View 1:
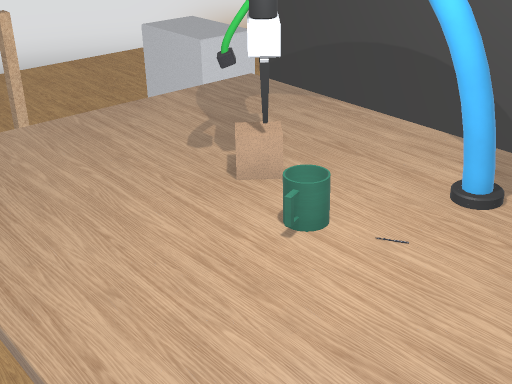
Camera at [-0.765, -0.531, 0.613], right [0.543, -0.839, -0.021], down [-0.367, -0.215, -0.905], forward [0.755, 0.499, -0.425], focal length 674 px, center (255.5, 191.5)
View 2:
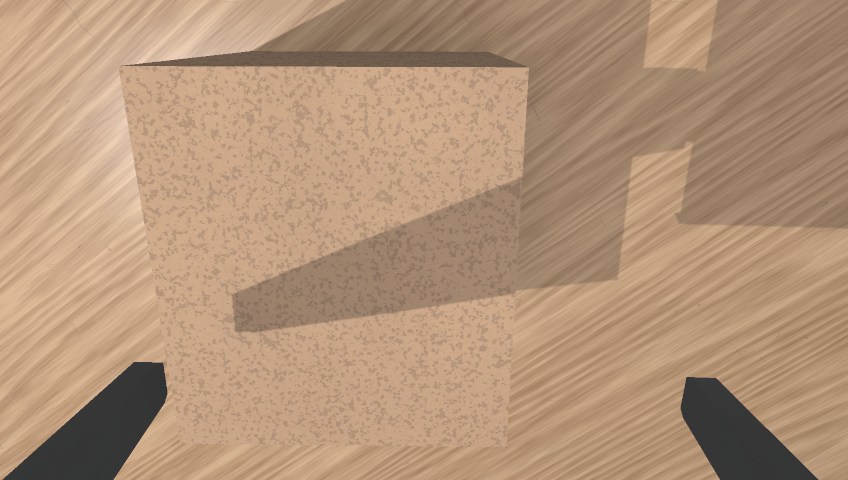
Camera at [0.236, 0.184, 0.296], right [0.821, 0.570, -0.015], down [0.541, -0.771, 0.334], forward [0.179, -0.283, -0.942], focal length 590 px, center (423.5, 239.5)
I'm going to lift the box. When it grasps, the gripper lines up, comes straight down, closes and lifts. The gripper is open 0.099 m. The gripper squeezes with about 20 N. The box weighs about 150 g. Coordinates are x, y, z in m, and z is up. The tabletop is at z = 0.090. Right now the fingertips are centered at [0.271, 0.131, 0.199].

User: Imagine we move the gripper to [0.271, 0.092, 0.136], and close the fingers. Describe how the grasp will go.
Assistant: It's held firmly, and lifts cleanly.
